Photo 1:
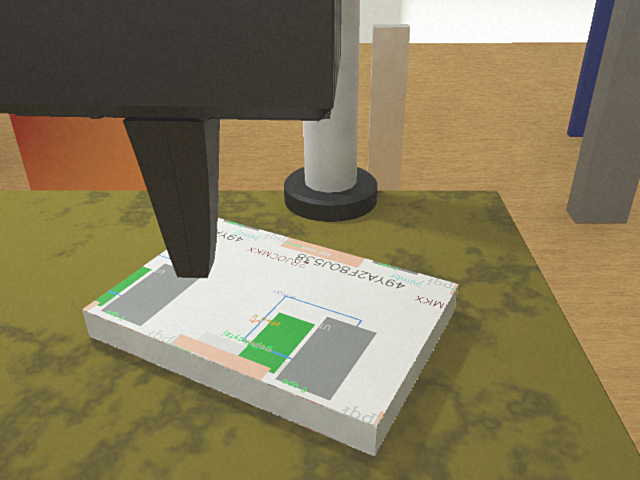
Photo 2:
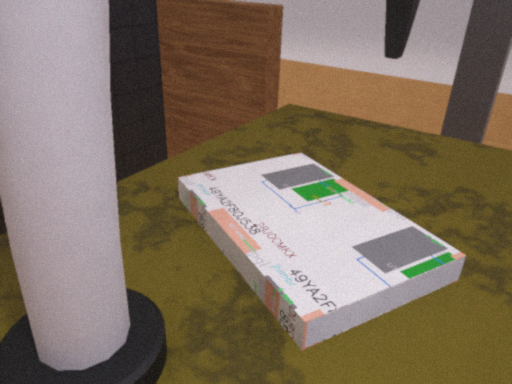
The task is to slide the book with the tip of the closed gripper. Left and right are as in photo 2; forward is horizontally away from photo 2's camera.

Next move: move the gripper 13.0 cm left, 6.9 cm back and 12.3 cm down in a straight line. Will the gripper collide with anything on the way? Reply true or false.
true
